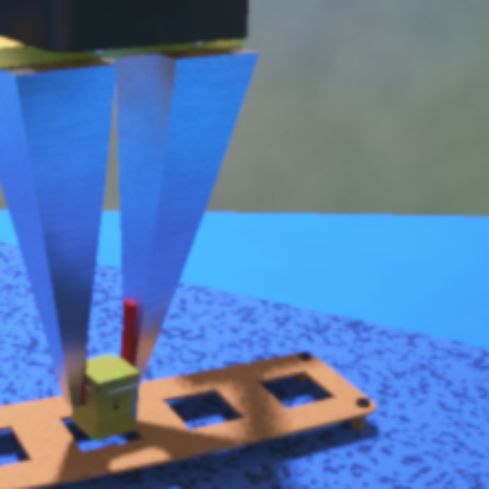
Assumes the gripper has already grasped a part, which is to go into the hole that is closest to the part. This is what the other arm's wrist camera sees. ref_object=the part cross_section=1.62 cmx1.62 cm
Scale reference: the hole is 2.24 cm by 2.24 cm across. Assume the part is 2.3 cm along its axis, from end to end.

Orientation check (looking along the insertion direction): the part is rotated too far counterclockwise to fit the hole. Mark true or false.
True

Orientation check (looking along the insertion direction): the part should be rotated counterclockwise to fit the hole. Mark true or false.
False

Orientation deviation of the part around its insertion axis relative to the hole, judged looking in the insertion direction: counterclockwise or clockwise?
counterclockwise
